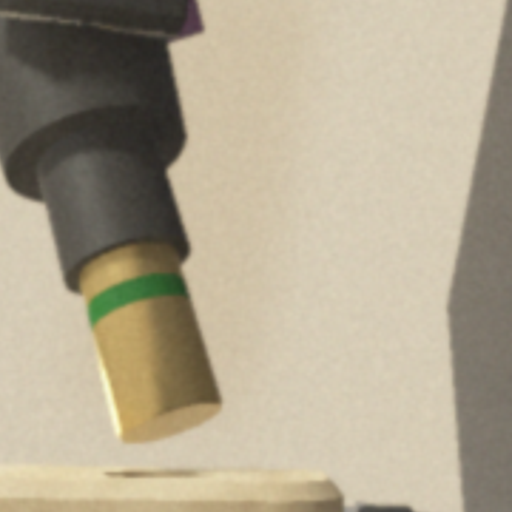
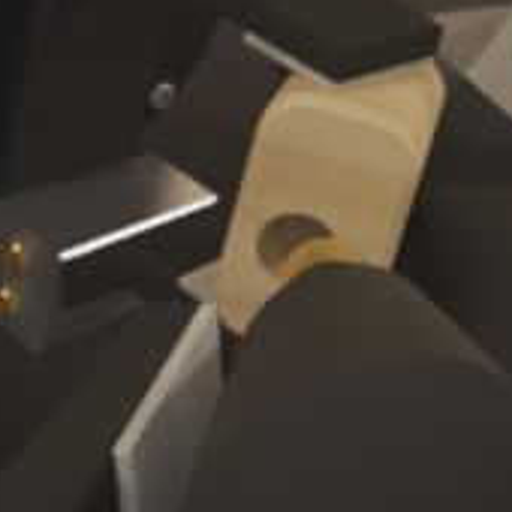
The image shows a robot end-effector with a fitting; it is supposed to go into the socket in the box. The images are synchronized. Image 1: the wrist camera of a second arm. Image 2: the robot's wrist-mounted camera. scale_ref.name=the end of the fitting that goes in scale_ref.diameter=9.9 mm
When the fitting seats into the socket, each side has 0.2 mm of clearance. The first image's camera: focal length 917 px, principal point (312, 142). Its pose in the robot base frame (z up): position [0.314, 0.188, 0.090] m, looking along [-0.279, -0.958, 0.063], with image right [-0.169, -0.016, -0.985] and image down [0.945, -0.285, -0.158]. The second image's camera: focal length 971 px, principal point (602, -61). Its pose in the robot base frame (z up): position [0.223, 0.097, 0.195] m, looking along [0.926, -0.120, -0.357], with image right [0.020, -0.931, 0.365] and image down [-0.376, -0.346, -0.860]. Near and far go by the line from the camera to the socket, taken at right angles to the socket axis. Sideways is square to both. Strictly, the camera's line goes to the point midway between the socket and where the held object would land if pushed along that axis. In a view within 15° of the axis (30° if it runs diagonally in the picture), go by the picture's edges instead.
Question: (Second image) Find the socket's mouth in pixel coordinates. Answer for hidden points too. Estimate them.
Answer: (296, 249)
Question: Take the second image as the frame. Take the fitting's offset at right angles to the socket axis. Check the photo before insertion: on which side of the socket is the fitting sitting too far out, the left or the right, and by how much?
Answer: The right, 4 mm
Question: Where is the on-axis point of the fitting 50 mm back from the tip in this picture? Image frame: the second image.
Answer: (363, 472)
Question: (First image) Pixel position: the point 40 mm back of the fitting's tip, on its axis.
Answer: (76, 76)
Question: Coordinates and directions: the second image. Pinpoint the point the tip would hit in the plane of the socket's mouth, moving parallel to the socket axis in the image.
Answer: (329, 259)
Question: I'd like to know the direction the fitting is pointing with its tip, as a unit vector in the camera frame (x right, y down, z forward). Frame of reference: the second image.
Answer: [-0.33, 0.04, 0.94]
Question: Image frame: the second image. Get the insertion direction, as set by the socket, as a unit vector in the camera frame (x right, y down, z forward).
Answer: [-0.04, -0.24, 0.97]
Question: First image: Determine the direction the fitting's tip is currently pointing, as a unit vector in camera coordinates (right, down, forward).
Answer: [0.34, 0.83, -0.45]
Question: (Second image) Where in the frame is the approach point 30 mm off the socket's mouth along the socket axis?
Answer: (213, 419)
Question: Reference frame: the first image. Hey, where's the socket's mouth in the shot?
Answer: (163, 474)
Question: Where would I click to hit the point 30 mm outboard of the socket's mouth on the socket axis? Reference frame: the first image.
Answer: (182, 140)
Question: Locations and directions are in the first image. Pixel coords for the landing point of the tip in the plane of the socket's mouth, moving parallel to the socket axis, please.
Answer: (170, 471)
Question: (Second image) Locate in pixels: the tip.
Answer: (322, 277)
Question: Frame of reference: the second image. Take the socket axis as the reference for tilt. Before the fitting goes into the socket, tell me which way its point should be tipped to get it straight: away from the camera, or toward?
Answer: Toward
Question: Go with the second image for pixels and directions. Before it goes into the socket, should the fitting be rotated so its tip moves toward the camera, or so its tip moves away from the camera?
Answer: It should be rotated so its tip moves toward the camera.
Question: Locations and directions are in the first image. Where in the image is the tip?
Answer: (172, 424)
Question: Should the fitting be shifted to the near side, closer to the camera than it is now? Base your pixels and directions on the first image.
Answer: Yes
